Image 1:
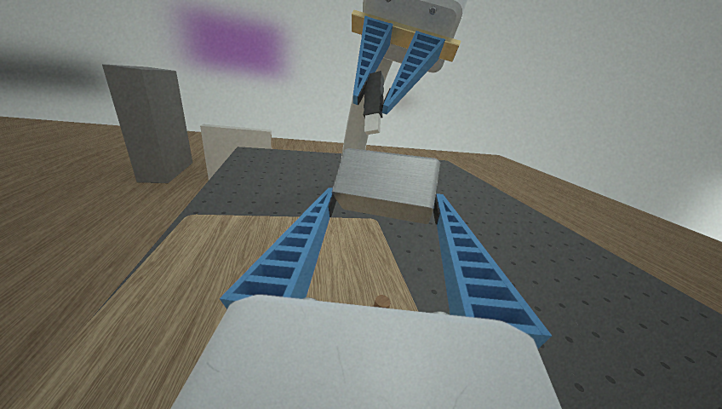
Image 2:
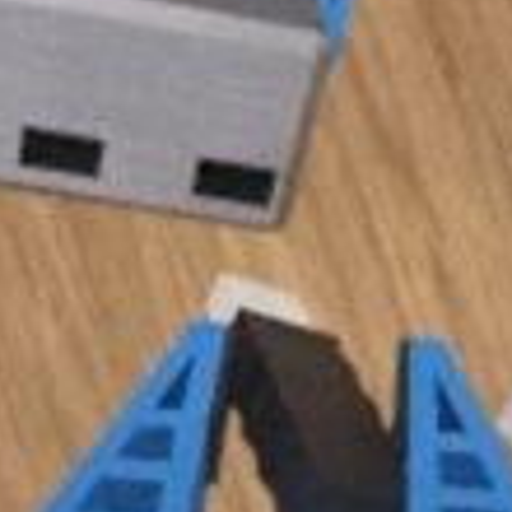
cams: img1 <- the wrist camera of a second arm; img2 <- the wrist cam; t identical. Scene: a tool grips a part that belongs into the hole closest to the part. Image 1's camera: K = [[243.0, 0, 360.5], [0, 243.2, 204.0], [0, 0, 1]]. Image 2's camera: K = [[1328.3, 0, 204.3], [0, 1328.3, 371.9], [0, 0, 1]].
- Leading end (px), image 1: (372, 132)
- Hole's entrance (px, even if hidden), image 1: (364, 166)
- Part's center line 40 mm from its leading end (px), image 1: (374, 82)
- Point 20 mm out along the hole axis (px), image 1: (371, 139)
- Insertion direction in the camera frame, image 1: [-0.23, 0.92, -0.31]
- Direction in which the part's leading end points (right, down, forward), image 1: [-0.06, 0.97, -0.24]
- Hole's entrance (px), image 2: (233, 182)
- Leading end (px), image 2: (250, 300)
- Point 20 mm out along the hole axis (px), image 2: (239, 255)
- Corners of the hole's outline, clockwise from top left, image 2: (198, 156), (278, 170), (268, 208), (189, 195)
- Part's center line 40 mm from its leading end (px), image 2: (345, 493)
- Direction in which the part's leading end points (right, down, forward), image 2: [-0.19, -0.49, 0.85]
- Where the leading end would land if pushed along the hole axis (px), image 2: (241, 196)
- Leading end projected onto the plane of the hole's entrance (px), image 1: (363, 167)
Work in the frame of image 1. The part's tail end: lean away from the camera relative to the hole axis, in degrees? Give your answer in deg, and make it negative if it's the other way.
-3
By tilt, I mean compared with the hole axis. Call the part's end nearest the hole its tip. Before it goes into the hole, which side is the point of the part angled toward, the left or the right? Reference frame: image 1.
It's angled toward the right.
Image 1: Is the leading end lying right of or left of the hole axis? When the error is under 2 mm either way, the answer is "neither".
neither
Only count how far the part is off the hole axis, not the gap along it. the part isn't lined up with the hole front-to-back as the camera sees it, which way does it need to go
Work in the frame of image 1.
forward, toward the camera
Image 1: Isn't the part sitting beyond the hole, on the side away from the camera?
Yes
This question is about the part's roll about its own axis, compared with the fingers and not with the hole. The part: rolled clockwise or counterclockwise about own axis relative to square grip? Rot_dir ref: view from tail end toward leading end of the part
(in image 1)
Clockwise
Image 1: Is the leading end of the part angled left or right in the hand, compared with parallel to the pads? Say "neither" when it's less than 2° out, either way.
Right
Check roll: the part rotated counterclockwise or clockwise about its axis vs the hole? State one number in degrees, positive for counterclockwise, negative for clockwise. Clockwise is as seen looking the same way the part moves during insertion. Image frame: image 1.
-12
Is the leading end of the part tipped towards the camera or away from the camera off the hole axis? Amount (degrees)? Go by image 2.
Away, 3°
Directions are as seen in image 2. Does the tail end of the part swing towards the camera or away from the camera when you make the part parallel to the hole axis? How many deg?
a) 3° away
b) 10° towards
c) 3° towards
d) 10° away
a
